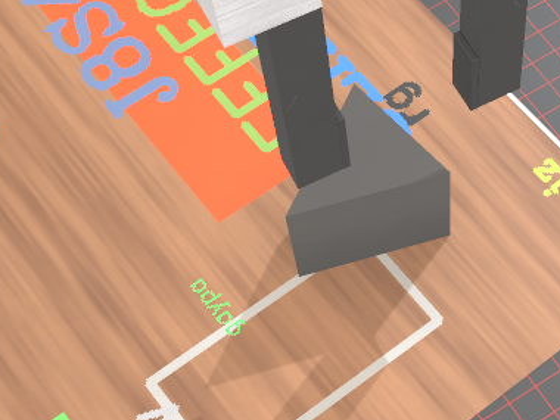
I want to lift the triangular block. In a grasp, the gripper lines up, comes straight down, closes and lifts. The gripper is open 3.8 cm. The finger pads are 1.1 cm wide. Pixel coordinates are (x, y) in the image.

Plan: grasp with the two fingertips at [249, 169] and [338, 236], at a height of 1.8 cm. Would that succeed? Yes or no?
No
